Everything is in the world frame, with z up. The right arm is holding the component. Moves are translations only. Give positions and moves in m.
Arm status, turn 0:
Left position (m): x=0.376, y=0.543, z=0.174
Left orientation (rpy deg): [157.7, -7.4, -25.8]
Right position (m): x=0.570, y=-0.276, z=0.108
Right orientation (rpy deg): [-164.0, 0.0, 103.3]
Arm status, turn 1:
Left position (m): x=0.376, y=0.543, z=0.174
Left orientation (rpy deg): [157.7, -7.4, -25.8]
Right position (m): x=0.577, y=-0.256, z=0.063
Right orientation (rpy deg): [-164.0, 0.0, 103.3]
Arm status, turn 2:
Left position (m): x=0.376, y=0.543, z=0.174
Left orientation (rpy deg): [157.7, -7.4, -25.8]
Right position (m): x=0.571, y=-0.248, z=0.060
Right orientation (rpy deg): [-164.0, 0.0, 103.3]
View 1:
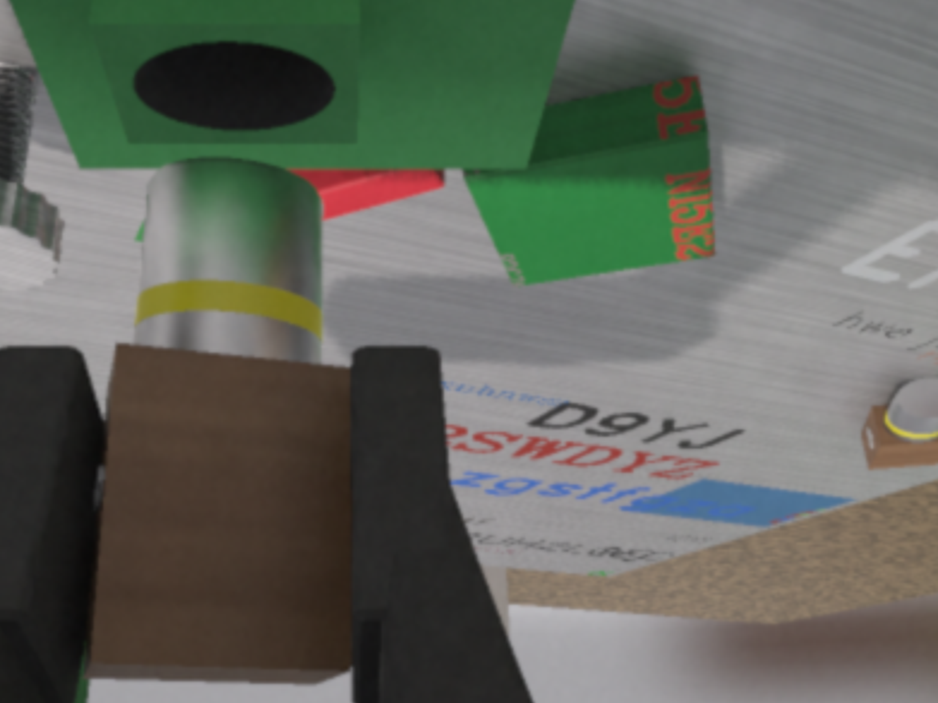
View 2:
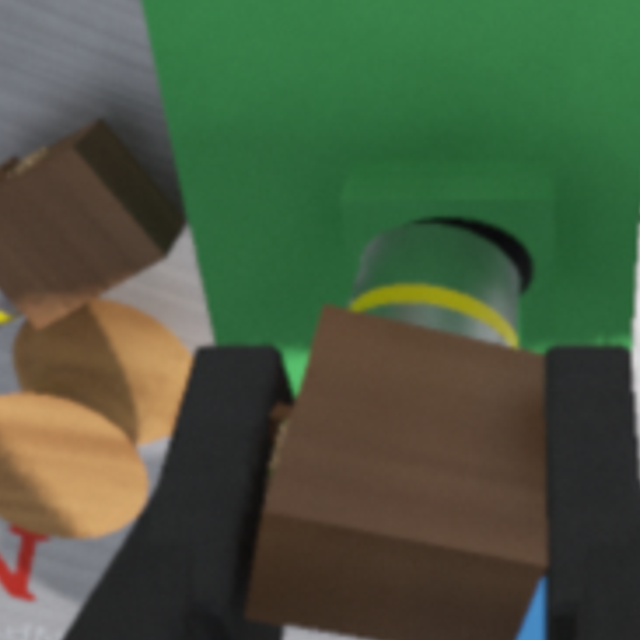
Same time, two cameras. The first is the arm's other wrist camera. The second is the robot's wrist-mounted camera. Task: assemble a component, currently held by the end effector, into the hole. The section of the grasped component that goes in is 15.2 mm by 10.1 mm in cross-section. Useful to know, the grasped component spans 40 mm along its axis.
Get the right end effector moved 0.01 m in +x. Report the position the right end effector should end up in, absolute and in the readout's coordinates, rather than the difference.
x=0.581, y=-0.248, z=0.060
